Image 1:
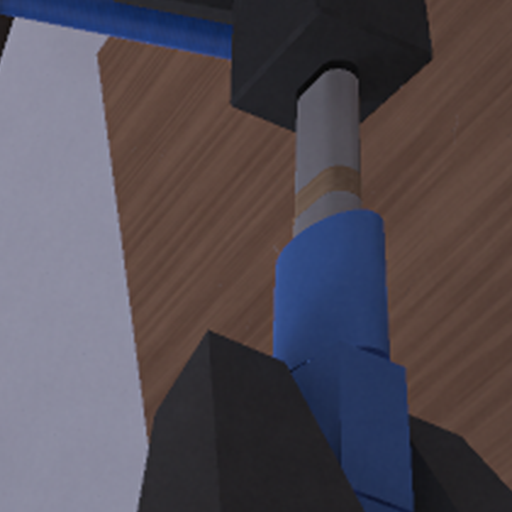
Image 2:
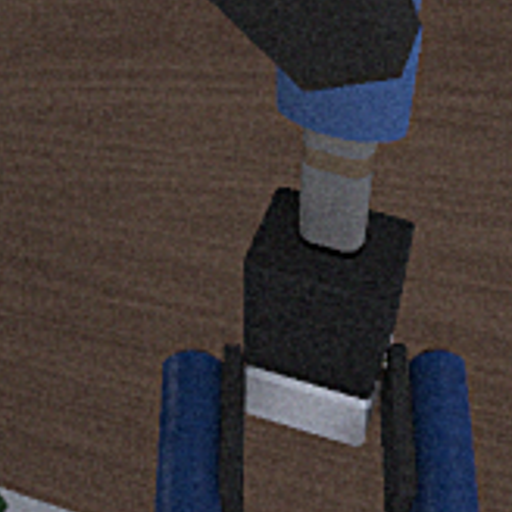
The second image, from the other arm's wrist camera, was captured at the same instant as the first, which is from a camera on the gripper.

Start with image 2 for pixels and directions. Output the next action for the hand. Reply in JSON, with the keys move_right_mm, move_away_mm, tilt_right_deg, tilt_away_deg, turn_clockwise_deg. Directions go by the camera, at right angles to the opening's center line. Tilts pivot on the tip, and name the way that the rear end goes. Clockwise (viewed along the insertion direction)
{"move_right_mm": 0.0, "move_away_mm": 0.0, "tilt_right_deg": 0, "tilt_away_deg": 2, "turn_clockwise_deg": 0}

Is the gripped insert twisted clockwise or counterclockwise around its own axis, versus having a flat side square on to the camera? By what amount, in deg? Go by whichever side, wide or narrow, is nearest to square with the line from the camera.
13 degrees clockwise

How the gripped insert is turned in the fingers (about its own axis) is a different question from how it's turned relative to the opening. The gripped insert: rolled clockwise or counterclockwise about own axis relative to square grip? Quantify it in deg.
0 degrees
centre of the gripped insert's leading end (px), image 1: [327, 91]
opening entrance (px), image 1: [327, 84]
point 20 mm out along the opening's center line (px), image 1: [336, 285]
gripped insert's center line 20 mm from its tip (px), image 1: [327, 292]
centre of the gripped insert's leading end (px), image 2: [331, 235]
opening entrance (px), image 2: [330, 240]
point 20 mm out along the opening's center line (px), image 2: [345, 84]
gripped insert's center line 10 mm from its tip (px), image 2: [337, 164]
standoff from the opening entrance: 0.9 mm
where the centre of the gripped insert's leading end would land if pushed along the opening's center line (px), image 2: [331, 240]
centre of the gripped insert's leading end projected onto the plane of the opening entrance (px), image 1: [326, 84]

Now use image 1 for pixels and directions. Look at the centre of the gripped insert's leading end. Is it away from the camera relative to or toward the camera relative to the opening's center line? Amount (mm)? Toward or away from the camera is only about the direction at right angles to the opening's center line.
0.0 mm
